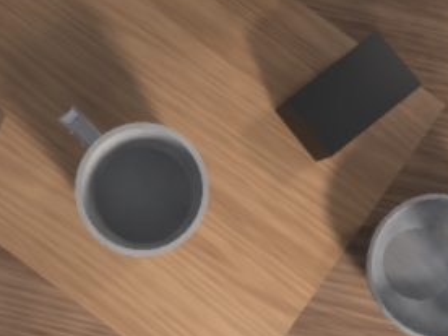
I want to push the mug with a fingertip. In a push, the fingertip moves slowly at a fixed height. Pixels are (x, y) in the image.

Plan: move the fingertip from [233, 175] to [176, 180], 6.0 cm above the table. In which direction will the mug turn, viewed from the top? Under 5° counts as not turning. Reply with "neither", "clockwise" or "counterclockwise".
neither

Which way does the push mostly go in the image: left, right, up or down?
left
